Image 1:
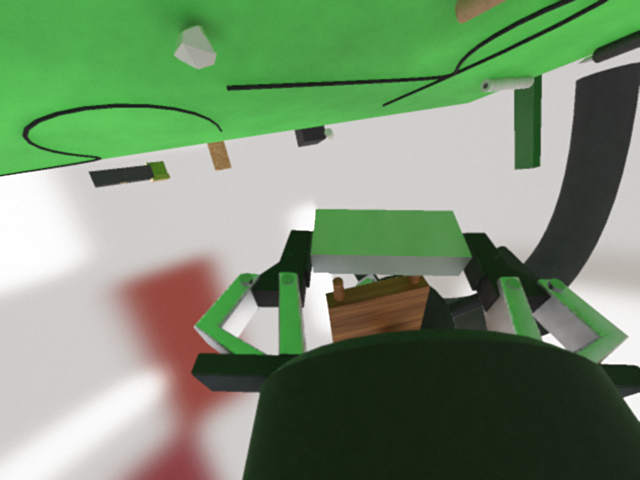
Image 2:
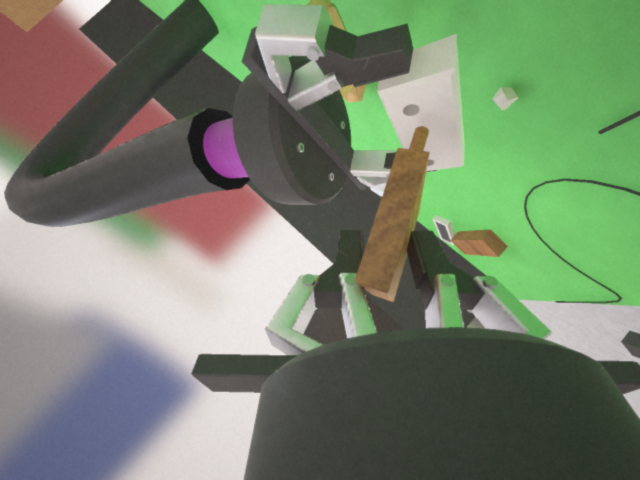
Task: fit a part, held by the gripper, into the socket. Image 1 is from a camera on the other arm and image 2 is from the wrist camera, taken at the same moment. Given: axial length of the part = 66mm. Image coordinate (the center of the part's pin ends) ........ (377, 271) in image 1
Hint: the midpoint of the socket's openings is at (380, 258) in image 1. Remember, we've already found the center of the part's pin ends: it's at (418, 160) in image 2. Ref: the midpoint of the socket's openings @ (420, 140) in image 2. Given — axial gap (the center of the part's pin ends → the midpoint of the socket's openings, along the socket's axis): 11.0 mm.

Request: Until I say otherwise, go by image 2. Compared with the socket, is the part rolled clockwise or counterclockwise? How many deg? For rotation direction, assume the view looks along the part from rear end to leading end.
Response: 14° clockwise
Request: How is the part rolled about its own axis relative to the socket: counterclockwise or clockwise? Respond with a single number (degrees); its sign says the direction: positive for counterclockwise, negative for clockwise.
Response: -14
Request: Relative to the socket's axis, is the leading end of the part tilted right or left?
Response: right
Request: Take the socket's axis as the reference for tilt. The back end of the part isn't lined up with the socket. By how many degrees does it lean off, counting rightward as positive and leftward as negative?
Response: -12°
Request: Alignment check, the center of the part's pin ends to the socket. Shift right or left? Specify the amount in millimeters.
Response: 0.5 mm right
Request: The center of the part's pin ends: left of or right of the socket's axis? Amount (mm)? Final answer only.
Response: 0.5 mm left
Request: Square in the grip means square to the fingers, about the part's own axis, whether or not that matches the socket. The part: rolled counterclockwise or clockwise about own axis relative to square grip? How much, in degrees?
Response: 14° counterclockwise
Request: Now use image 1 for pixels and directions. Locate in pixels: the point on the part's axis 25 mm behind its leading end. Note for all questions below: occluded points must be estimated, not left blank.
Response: (376, 301)
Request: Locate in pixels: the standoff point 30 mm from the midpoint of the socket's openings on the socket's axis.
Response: (372, 289)
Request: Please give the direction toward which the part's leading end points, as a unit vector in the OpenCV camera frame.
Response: [-0.08, -0.78, -0.62]
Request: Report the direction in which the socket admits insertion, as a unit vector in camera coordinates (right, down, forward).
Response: [-0.01, -0.65, -0.76]
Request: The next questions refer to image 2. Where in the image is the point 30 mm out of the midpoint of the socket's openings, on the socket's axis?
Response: (417, 197)
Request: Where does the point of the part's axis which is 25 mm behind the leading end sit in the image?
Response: (404, 207)
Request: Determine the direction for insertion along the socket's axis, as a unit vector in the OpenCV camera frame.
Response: [0.13, -0.97, 0.22]
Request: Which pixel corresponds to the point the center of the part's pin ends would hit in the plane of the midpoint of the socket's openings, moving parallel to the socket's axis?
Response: (419, 140)
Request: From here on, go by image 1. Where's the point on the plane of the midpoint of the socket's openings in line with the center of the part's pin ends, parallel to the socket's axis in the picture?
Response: (380, 259)
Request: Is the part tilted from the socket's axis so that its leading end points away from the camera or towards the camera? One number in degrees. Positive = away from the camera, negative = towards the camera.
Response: 9
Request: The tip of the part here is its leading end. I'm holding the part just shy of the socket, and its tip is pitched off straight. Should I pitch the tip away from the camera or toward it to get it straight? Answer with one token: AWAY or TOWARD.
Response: TOWARD
